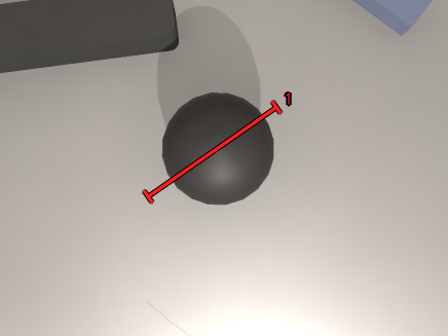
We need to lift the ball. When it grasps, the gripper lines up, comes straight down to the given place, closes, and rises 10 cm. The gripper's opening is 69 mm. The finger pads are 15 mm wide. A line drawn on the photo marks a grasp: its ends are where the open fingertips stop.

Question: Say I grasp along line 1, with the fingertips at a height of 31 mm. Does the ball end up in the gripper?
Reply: Yes
